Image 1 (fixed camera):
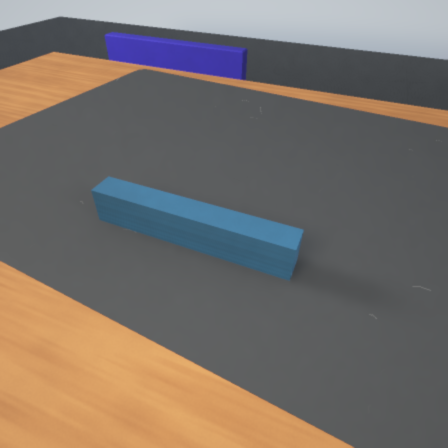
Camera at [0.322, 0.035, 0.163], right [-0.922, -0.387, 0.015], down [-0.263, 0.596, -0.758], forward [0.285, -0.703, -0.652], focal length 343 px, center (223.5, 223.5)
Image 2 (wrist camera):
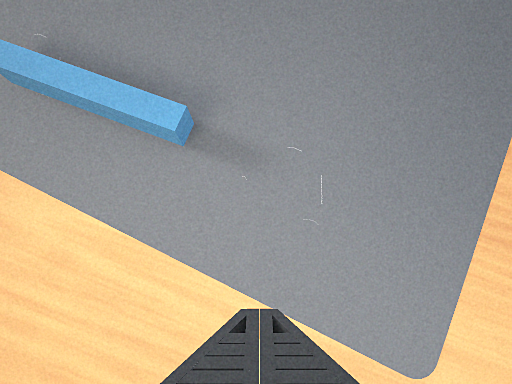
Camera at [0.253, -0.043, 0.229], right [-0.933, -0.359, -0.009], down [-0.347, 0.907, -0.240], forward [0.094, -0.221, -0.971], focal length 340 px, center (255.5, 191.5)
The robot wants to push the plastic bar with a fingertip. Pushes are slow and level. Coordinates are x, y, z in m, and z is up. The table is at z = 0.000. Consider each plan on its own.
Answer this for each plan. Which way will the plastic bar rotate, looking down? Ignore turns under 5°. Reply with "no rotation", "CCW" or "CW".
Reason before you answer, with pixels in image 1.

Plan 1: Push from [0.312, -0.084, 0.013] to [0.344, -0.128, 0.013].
Center of mass: [191, 224]
Path: [326, 312] to [288, 242]
Looking along the push, its line passes 0.057 m right of the center of mass.
Pushing on the right turns it counterclockwise.
Answer: CCW

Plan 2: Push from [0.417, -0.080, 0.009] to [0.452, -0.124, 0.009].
Center of mass: [191, 224]
Path: [150, 262] to [140, 207]
Looking along the push, its line passes 0.031 m left of the center of mass.
Pushing on the left turns it clockwise.
Answer: CW

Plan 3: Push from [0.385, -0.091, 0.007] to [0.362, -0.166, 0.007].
Center of mass: [191, 224]
Path: [204, 268] to [275, 207]
Looking along the push, its line passes 0.029 m right of the center of mass.
Pushing on the right turns it counterclockwise.
Answer: CCW

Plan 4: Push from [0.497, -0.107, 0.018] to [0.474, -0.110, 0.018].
Center of mass: [191, 224]
Path: [70, 194] to [100, 200]
Looking along the push, its line passes 0.001 m left of the center of mass.
That leaves almost no lever to turn it.
Answer: no rotation

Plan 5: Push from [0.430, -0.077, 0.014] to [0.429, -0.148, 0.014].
Center of mass: [191, 224]
Path: [127, 254] to [183, 191]
Looking along the push, its line passes 0.022 m left of the center of mass.
Pushing on the left turns it clockwise.
Answer: CW

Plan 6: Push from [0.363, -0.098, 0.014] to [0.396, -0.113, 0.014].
Center of mass: [191, 224]
Path: [243, 262] to [203, 232]
The line of the push goes through the center of mass.
The fingertip meets that side 66° from head-on, so it slides along it, and the force ends up right of the center of mass.
That turns it counterclockwise.
Answer: CCW

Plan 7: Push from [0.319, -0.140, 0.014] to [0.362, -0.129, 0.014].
Center of mass: [191, 224]
Path: [331, 239] to [262, 231]
Looking along the push, its line passes 0.001 m right of the center of mass.
That leaves almost no lever to turn it.
Answer: no rotation

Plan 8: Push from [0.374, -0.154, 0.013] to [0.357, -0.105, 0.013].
Center of mass: [191, 224]
Path: [256, 207] to [257, 260]
Looking along the push, its line passes 0.044 m left of the center of mass.
Pushing on the left turns it clockwise.
Answer: CW
